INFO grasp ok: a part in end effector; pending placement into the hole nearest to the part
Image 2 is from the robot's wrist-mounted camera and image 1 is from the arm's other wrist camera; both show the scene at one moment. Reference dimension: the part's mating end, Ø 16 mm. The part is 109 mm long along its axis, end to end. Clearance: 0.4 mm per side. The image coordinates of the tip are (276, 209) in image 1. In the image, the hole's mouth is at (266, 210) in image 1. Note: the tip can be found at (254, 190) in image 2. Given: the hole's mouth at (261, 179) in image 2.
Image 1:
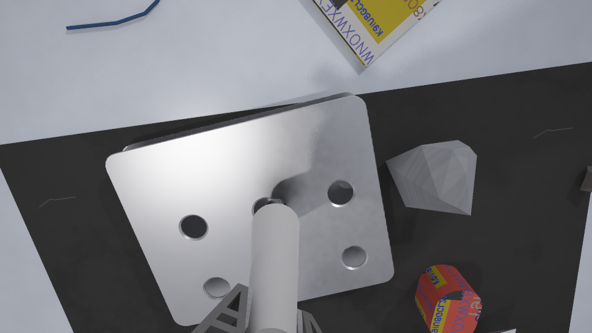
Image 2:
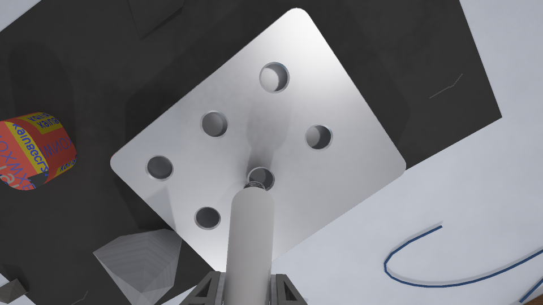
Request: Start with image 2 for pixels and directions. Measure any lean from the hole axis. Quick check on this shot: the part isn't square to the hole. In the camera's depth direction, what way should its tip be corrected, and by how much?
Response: Away from the camera, 2°
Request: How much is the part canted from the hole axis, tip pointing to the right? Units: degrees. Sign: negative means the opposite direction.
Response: 0
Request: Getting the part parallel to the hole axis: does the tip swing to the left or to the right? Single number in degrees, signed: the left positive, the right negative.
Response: 0
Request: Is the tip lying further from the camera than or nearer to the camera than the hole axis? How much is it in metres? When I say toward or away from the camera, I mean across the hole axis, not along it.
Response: Further, 0.0060 m
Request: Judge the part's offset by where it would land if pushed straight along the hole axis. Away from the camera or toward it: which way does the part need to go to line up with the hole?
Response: toward
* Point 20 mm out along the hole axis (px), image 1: (264, 225)
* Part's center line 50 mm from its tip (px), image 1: (274, 251)
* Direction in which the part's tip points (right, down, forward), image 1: [-0.05, -0.30, 0.95]
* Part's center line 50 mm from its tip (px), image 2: (251, 232)
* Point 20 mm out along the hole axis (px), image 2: (260, 191)
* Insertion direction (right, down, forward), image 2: [-0.04, -0.32, 0.95]
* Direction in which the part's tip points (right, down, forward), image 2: [-0.03, -0.34, 0.94]
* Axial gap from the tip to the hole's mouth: 0.0059 m
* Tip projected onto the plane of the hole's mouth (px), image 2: (254, 187)
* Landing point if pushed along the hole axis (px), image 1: (276, 206)
